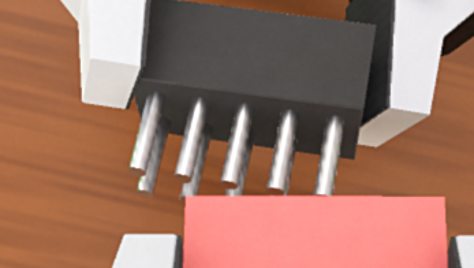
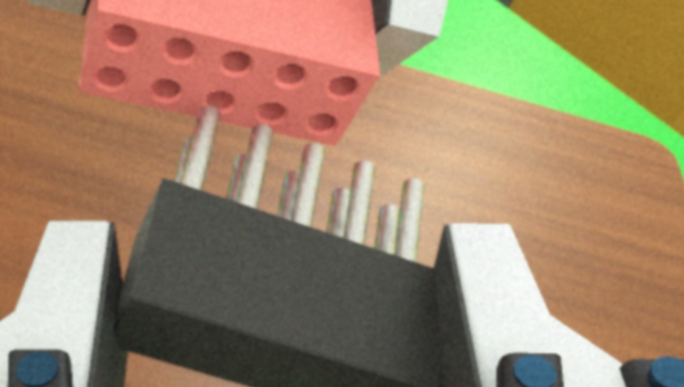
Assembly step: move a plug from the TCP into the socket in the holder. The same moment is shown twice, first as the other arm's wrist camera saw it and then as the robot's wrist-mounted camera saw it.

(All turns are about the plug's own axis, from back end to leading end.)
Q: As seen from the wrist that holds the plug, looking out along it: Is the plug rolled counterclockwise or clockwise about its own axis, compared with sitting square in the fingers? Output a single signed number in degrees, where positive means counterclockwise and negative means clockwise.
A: -17.8
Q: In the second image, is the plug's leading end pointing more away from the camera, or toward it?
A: Away
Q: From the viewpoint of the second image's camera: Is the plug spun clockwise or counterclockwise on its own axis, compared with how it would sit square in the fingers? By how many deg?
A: Clockwise, 17.8°
